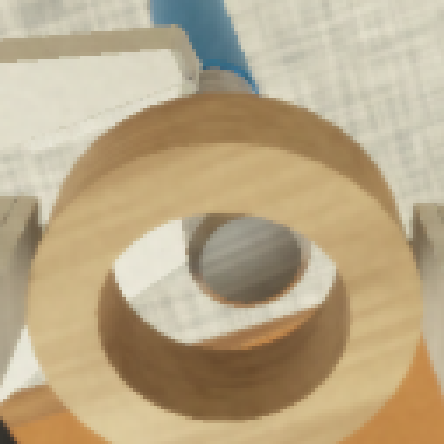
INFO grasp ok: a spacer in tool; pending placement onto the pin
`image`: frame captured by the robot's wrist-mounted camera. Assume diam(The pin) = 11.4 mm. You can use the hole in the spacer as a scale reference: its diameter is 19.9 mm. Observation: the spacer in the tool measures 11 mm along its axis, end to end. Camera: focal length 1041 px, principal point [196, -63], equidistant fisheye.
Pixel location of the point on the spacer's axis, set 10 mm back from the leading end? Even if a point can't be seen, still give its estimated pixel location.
[223, 317]

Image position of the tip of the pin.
[251, 260]

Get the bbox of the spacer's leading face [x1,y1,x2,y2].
[48, 91, 402, 397]

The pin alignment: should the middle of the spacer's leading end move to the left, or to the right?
Right

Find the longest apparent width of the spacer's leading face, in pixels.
353

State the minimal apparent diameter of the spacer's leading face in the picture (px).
305

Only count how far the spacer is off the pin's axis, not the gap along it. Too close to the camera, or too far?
Too close.

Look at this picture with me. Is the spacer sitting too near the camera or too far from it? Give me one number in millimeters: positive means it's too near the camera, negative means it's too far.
+2.0 mm

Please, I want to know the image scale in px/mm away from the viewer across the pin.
9.5

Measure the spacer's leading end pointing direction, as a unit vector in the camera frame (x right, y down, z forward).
[0.03, -0.20, 0.98]

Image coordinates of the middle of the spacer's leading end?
[225, 256]

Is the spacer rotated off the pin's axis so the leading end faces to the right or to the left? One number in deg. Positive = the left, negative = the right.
-6.2

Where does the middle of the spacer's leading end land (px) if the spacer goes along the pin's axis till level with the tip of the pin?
[223, 247]

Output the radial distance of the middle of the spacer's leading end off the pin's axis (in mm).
2.9
